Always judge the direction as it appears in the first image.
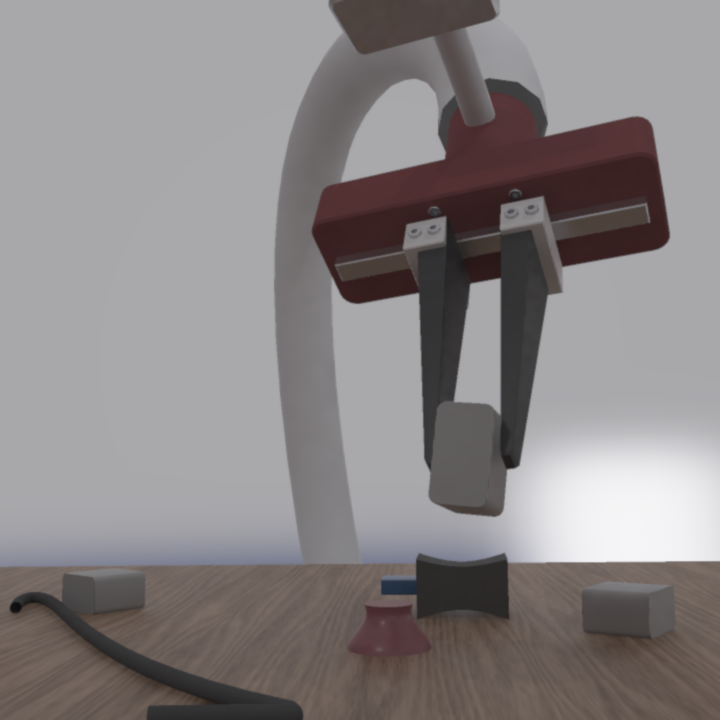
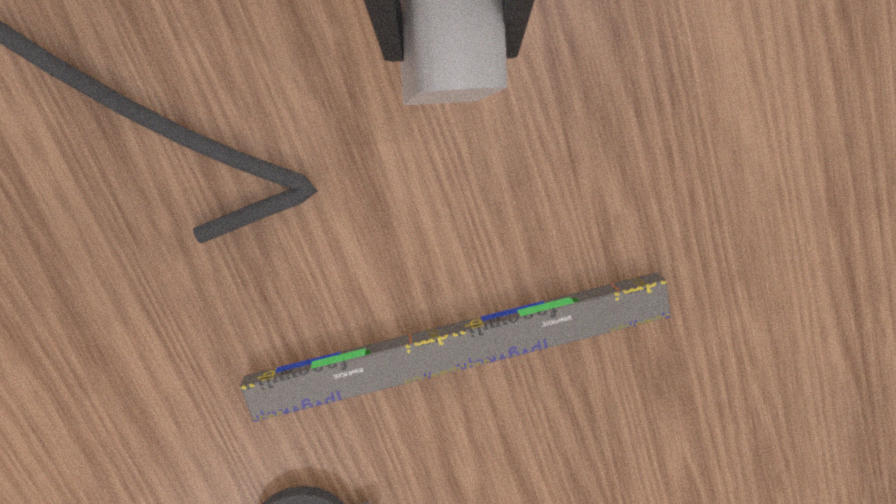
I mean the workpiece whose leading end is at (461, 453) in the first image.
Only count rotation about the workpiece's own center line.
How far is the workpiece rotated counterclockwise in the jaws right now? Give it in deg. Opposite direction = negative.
-11
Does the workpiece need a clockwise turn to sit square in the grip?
no
